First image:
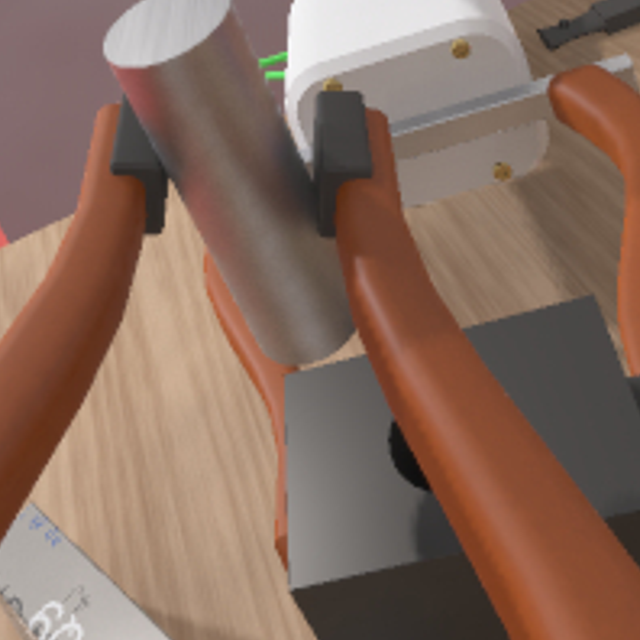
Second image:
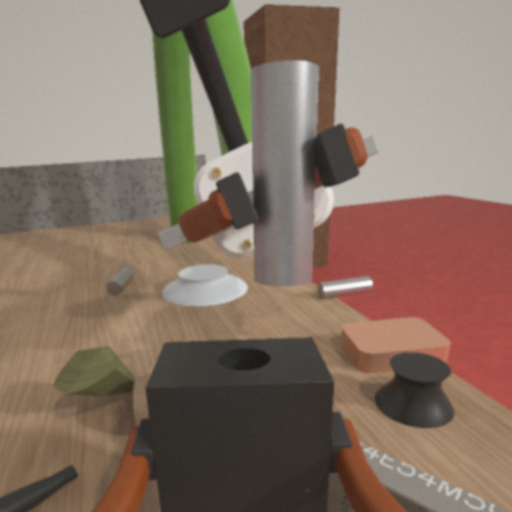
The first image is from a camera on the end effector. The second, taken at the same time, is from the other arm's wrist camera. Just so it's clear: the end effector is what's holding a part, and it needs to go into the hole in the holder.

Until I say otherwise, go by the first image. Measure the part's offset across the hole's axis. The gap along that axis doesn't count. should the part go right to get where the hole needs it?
yes
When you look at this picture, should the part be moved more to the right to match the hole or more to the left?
right
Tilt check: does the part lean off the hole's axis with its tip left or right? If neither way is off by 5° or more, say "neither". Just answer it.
neither
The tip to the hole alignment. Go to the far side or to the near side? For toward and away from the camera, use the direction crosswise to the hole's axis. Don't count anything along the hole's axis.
near side
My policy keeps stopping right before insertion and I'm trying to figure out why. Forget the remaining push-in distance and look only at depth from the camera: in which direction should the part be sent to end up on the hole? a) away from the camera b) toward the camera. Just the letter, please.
b
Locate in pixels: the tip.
[308, 313]
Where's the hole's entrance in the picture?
[443, 434]
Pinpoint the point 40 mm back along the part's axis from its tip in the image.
[196, 83]
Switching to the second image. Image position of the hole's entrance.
[244, 358]
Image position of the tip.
[282, 279]
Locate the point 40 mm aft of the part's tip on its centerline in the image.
[283, 114]
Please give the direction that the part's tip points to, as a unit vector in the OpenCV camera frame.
[0.03, 0.94, 0.34]
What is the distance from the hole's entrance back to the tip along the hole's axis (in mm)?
25 mm
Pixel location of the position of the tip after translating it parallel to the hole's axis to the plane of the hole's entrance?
[282, 362]
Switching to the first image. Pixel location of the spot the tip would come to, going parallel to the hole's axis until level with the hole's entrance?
[365, 429]
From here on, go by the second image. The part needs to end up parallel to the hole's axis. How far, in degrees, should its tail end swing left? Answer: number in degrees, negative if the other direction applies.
0
